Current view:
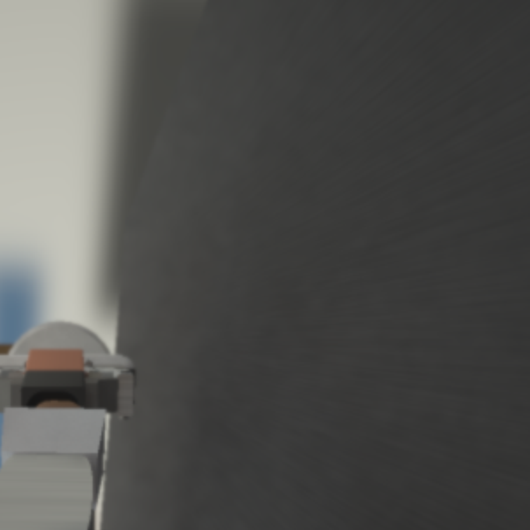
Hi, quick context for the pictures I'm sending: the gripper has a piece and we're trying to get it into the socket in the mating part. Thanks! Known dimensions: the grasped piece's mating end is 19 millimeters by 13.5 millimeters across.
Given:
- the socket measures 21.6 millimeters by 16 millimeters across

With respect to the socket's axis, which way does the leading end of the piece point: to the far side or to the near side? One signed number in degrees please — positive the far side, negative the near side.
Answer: 0
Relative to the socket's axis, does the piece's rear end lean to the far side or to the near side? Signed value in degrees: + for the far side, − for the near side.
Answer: 0
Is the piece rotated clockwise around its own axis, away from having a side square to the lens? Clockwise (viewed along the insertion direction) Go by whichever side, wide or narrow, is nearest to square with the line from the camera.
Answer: No
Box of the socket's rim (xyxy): [28, 392, 78, 427]
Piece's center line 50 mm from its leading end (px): x=47, y=495
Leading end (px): x=59, y=417
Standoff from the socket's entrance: 28.0 mm
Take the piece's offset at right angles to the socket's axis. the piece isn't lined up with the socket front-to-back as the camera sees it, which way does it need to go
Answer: back, away from the camera
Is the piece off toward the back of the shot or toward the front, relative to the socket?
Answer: Toward the front
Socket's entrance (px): x=53, y=410
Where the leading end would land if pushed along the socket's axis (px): x=60, y=387
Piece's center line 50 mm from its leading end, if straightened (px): x=54, y=495
